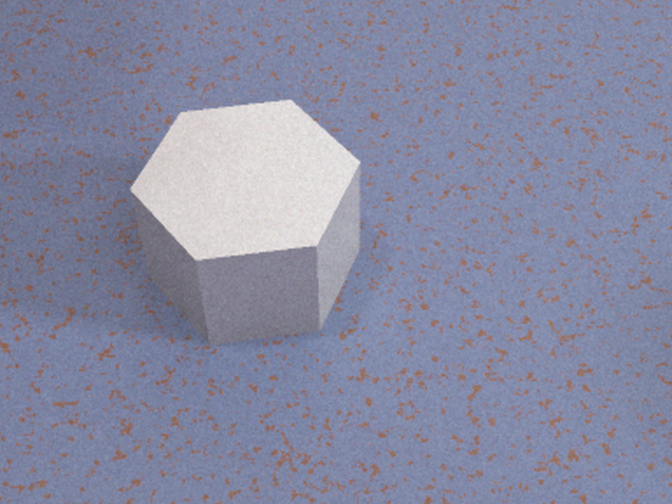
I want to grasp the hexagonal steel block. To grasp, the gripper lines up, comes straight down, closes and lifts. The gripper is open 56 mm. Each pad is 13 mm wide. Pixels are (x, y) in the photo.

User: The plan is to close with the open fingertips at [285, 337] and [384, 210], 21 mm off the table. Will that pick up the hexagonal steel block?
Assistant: No.
